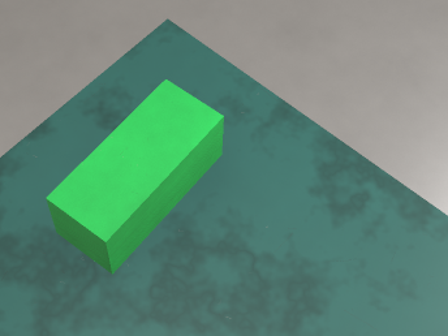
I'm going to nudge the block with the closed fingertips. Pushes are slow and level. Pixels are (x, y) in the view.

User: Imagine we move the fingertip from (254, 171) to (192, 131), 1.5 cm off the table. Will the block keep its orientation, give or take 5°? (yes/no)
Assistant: no
